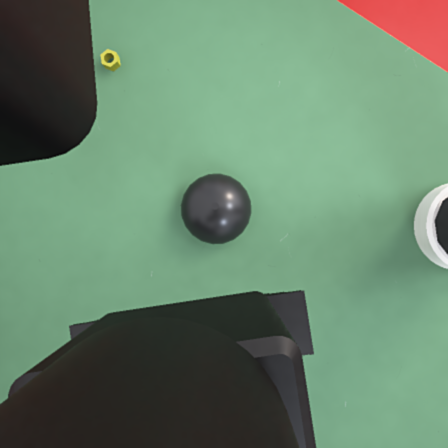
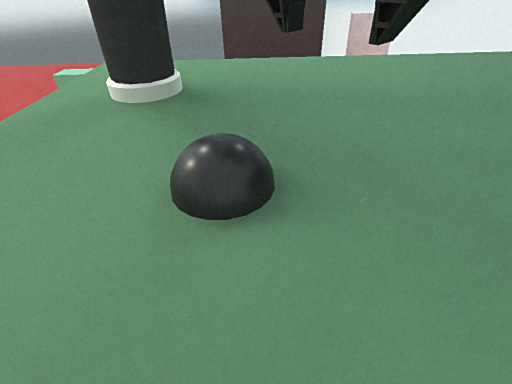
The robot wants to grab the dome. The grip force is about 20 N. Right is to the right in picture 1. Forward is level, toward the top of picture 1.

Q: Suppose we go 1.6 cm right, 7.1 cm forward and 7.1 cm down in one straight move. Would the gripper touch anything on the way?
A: Yes.
